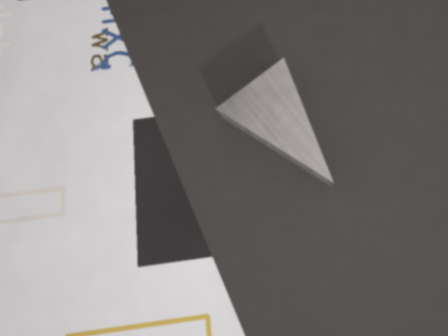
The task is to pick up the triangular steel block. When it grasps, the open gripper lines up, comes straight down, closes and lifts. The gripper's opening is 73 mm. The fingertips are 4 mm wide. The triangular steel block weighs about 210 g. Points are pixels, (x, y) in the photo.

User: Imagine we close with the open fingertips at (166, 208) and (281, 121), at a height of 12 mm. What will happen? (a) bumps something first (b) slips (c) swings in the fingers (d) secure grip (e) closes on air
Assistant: a
